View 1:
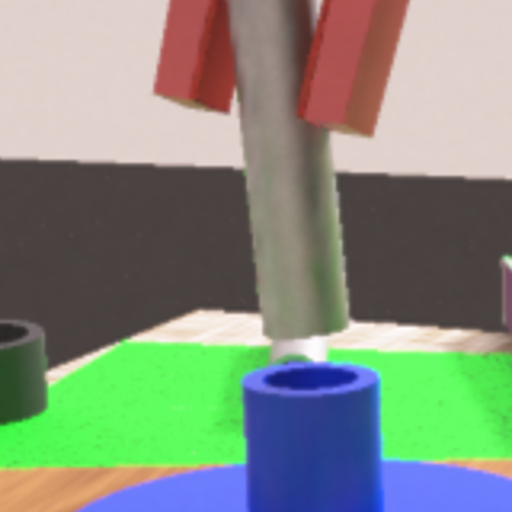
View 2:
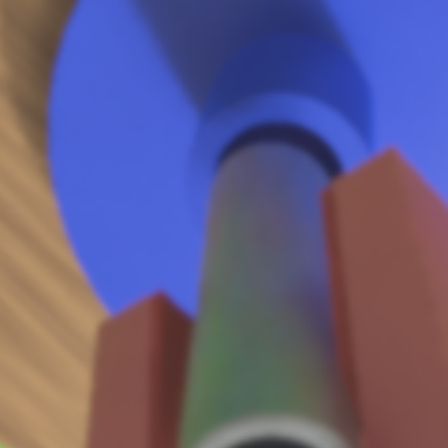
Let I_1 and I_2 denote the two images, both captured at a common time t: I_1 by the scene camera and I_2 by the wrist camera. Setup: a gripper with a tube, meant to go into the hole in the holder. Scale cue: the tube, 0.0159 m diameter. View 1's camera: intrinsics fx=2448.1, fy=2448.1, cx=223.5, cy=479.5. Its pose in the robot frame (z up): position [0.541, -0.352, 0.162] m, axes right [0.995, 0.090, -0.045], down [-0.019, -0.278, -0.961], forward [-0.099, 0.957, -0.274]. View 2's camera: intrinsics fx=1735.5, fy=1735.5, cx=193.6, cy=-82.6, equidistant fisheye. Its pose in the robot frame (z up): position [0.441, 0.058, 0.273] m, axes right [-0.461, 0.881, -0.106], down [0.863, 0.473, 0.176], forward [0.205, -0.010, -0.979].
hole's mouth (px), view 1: (310, 378)
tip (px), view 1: (306, 331)
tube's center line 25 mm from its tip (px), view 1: (292, 194)
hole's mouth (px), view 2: (278, 185)
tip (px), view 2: (270, 203)
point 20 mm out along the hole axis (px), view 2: (268, 238)
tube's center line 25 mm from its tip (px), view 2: (270, 267)
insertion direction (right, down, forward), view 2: [0.11, -0.18, 0.98]
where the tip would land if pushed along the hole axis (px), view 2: (275, 180)
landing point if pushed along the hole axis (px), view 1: (308, 379)
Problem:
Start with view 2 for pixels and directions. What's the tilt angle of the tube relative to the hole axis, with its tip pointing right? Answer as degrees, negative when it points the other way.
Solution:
-3
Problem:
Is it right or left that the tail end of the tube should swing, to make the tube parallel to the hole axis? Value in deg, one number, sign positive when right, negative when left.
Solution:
-3
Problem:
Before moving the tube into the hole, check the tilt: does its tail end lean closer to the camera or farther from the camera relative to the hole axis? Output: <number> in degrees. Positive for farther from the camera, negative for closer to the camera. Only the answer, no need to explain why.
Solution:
-3
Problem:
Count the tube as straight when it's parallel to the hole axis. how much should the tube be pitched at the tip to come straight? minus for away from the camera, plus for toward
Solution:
+3°
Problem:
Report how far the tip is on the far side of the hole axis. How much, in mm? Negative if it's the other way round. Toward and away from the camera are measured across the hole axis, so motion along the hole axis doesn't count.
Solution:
-1
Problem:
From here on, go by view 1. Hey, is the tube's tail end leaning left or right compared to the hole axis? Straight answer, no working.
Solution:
left
